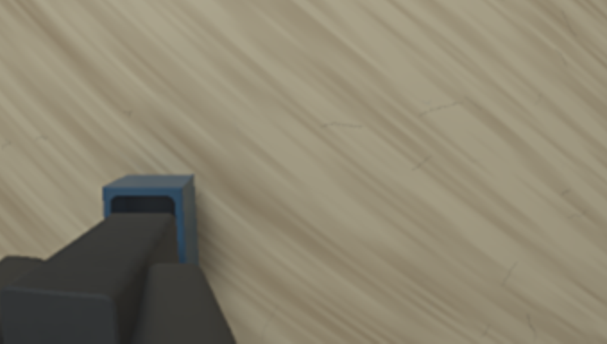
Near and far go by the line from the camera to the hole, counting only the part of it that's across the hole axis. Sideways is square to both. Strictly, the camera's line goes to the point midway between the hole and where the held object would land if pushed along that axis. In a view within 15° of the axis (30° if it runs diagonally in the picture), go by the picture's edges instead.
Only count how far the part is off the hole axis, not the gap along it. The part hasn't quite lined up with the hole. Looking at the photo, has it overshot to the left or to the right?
It has overshot to the right.

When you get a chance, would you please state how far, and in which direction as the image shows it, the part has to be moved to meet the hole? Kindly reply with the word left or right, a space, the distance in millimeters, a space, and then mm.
left 2.1 mm

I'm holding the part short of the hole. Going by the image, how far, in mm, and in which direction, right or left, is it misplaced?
2.1 mm, right
